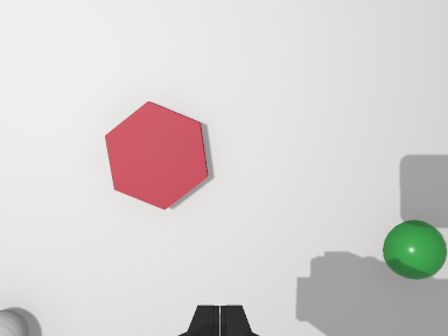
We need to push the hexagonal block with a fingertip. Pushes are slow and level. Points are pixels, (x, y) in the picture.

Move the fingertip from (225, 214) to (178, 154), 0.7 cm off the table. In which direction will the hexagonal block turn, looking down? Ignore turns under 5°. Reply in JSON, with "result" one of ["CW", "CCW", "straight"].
{"result": "CCW"}
